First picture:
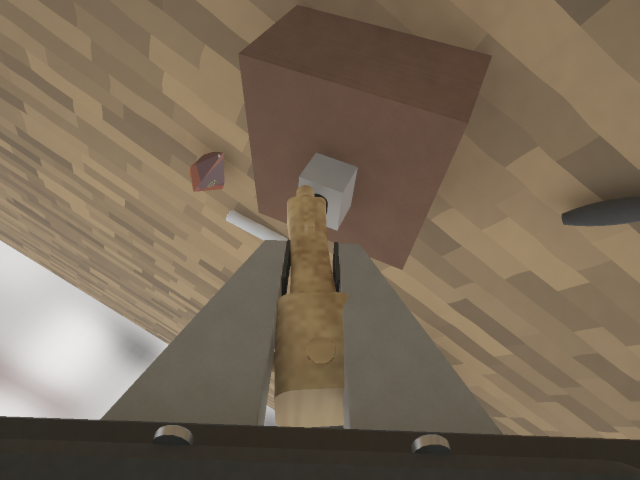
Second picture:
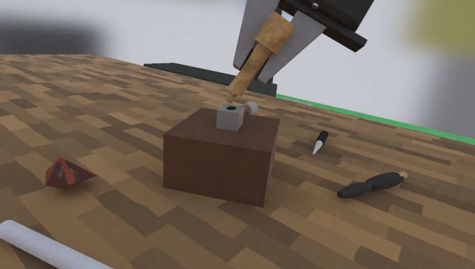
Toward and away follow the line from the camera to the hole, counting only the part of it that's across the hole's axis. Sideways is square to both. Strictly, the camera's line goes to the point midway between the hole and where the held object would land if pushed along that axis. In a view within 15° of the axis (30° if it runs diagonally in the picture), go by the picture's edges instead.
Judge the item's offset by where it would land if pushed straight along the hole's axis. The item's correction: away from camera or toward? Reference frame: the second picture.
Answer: Toward the camera.

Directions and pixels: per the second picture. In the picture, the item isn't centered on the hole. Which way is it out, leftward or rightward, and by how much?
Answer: Leftward, 2.5 mm

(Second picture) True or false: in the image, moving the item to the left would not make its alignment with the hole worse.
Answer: False

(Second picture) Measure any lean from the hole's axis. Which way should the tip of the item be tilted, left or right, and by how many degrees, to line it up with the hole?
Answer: Right, 29.6 degrees

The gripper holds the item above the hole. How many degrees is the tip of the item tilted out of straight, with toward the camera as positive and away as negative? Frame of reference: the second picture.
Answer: +3.2°

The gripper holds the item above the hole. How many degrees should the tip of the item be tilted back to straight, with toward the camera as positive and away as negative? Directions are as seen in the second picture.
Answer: -3.2°

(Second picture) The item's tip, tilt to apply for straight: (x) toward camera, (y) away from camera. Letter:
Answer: y
